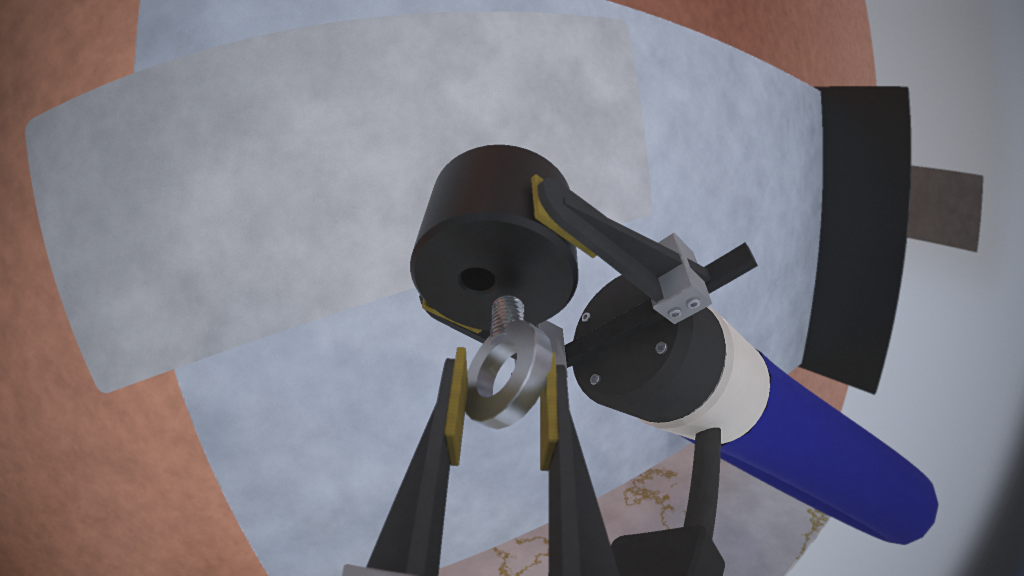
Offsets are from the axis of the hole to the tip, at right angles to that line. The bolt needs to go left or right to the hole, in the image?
Left

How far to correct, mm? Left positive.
10.4 mm

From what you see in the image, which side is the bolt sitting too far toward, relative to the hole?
The right

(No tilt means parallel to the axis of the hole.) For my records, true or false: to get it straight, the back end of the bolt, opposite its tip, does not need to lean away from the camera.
False

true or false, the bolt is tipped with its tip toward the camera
false

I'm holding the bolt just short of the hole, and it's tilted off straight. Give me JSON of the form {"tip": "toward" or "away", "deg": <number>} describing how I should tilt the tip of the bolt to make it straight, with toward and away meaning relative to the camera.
{"tip": "toward", "deg": 5.0}

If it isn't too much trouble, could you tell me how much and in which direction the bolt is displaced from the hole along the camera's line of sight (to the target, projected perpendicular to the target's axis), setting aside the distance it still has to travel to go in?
3.9 mm away from the camera
